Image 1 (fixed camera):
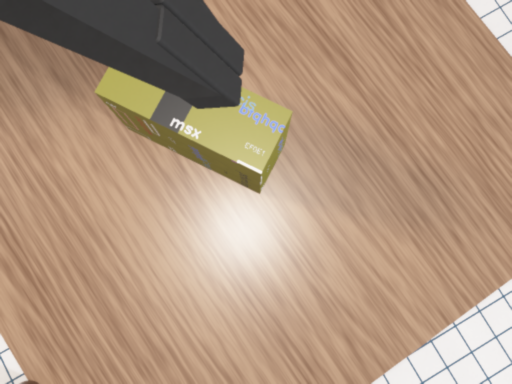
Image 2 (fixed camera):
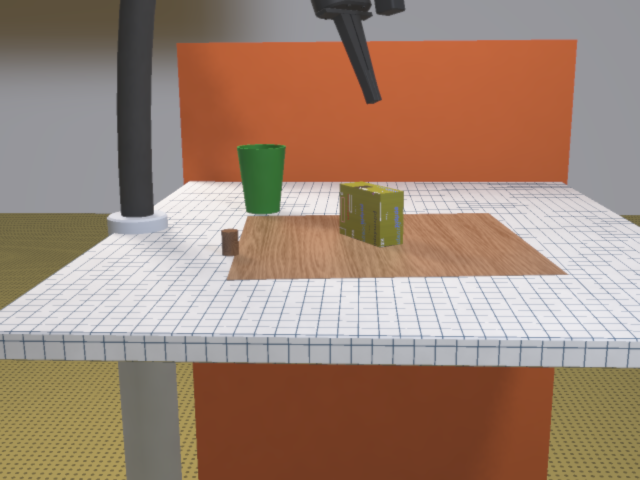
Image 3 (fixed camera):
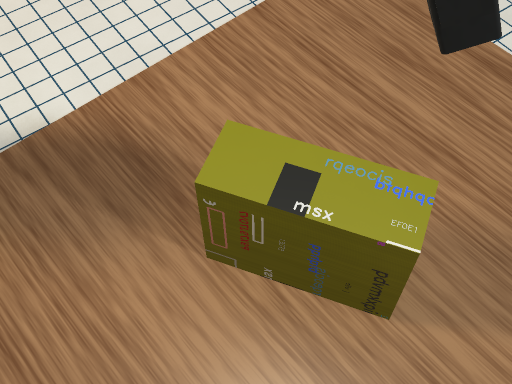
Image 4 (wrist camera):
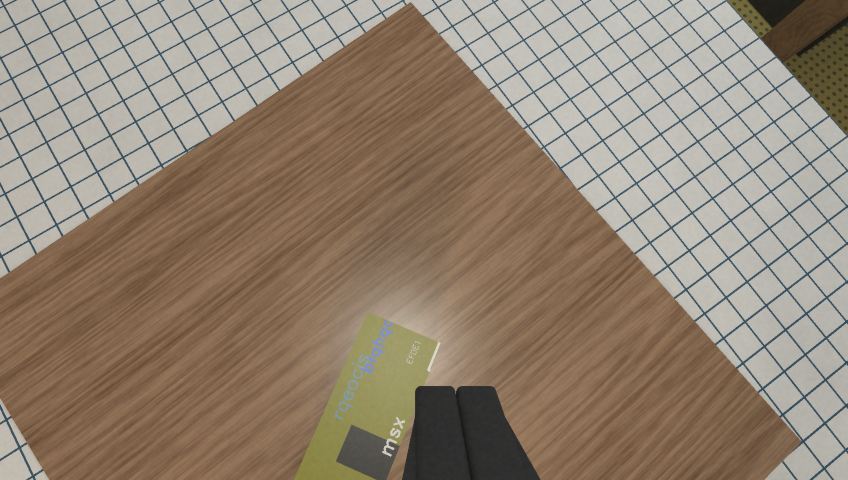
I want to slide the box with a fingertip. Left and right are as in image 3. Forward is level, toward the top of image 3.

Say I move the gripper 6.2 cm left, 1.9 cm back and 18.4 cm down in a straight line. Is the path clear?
Yes.
